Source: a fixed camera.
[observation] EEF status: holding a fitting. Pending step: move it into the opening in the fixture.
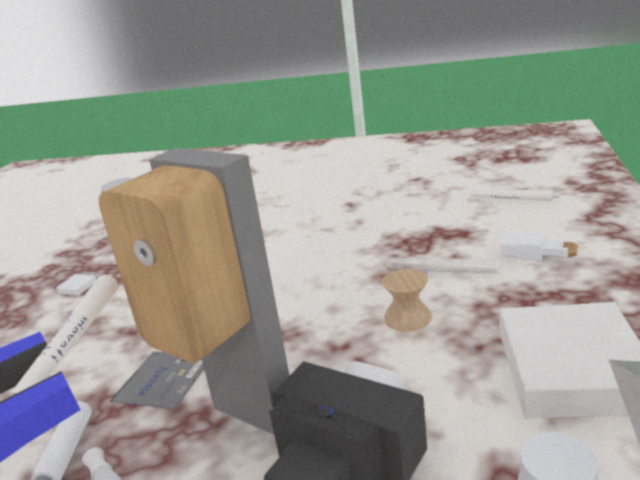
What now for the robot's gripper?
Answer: Swing the fitting's rear end 15 degrees up in the image and 24 degrees away from the camera, pivoting on its tip. Move the fitting 2 mm up in the image and 25 mm toward the camera. Then push it straight in.
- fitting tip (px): (112, 277)
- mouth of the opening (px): (143, 253)
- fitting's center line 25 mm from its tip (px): (83, 315)
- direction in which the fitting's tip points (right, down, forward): [0.12, -0.48, 0.87]
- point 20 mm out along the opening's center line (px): (96, 278)
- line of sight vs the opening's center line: 59 degrees
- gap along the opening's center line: 2 mm
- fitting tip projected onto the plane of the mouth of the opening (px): (116, 275)
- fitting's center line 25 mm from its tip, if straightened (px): (55, 309)
